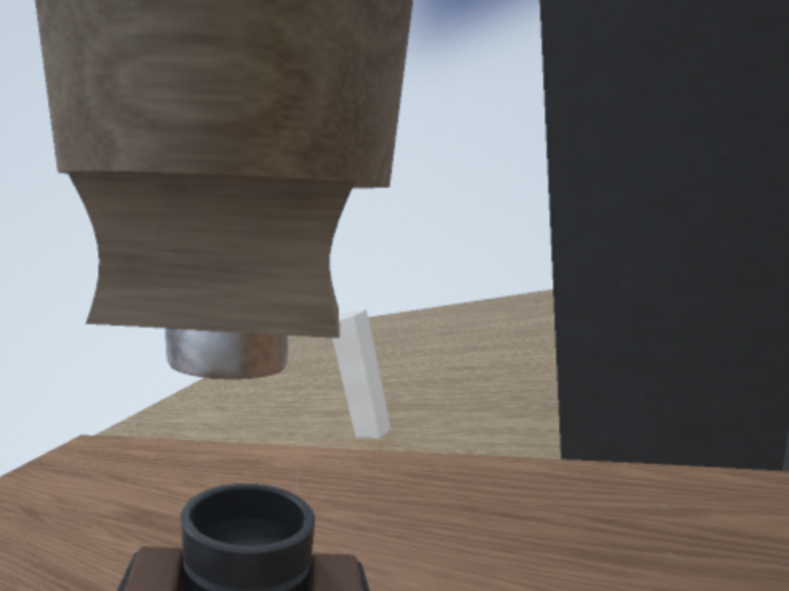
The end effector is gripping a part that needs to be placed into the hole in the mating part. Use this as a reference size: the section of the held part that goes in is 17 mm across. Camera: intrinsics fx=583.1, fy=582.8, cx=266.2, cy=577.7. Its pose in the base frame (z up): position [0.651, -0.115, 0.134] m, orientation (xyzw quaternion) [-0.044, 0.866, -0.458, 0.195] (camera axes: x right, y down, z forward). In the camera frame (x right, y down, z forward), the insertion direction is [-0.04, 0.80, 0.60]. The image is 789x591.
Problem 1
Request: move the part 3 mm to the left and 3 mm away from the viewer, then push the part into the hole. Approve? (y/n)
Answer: No. That move goes the wrong way. Tilt the part's tail end 3.8° toward the viewer, pivoting on its tip. Move the part 3 mm to the right and 3 mm away from the viewer. Then guide it straight in.

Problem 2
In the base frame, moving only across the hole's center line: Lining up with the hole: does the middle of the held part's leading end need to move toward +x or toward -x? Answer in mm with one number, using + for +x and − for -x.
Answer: -2

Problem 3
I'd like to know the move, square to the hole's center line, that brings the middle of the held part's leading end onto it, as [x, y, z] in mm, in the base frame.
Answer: [-2.3, -3.7, -0.9]

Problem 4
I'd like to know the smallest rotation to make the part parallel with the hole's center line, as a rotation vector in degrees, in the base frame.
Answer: [-3, -1, -1]

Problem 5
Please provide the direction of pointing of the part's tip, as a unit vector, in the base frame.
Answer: [0.32, 0.07, -0.94]

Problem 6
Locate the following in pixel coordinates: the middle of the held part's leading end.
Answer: [227, 364]

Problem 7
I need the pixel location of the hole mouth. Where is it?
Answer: [248, 513]

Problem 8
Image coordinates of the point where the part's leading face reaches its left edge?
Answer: [169, 363]

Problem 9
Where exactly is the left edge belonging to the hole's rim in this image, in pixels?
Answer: [191, 512]

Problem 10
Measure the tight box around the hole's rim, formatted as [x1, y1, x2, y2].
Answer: [191, 486, 304, 544]

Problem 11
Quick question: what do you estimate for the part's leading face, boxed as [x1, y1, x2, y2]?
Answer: [169, 352, 284, 379]

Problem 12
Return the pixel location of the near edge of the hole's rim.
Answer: [248, 544]

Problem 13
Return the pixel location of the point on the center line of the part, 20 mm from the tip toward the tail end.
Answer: [227, 195]

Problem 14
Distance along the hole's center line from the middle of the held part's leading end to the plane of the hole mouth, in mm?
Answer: 26 mm

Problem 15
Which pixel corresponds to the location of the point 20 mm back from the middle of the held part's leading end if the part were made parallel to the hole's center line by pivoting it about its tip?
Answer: [226, 195]

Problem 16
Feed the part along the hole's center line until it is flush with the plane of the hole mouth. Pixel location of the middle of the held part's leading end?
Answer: [228, 521]

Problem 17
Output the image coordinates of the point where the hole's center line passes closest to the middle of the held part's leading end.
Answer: [251, 359]
